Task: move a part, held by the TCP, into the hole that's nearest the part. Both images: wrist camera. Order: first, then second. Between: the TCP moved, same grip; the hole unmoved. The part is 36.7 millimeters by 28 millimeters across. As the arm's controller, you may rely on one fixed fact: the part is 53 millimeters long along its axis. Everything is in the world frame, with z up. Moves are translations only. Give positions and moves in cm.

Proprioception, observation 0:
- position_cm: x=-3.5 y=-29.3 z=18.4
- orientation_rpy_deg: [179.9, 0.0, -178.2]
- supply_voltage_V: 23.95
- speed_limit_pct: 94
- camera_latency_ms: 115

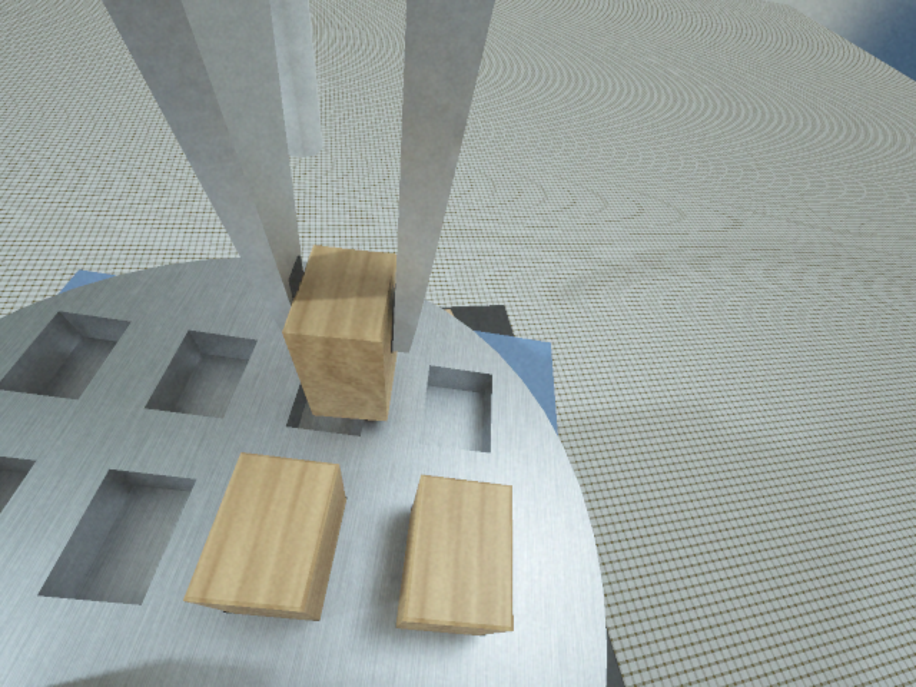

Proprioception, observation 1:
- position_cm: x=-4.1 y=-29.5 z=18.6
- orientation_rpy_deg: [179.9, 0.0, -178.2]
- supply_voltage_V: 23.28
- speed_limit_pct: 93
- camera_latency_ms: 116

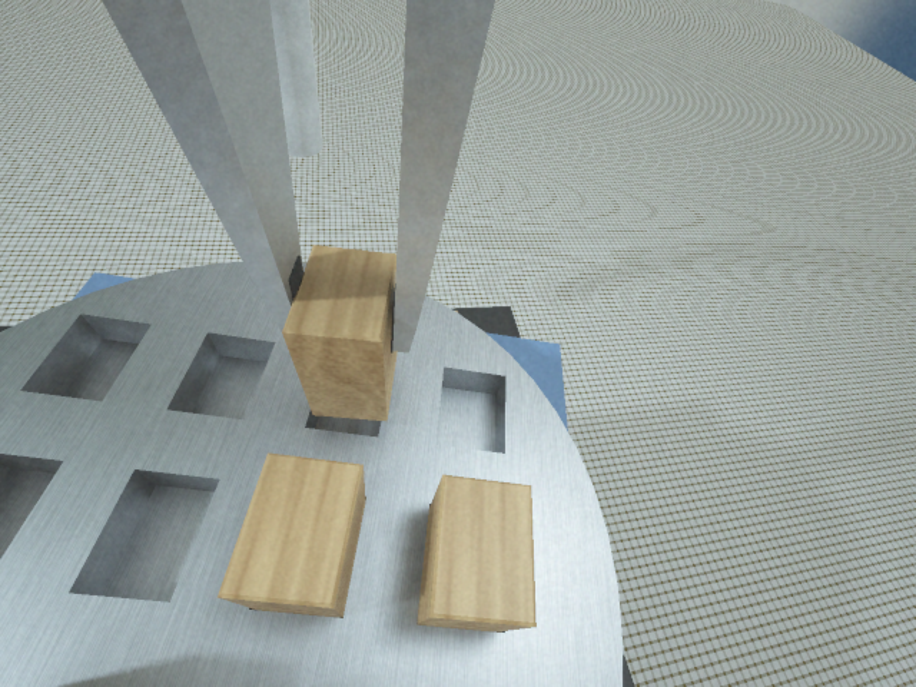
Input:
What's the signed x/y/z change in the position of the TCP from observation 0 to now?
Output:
x=-0.6 y=-0.2 z=0.2

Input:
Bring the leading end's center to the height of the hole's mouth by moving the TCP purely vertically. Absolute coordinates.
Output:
x=-4.1 y=-29.5 z=17.7

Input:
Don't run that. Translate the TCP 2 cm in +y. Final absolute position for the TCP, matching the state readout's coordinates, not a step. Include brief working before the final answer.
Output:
Now at x=-4.1 y=-29.5 z=18.6
Move by x=0.0 y=2.0 z=0.0
x: -4.1 + 0.0 = -4.1
y: -29.5 + 2.0 = -27.5
z: 18.6 + 0.0 = 18.6
Final answer: x=-4.1 y=-27.5 z=18.6
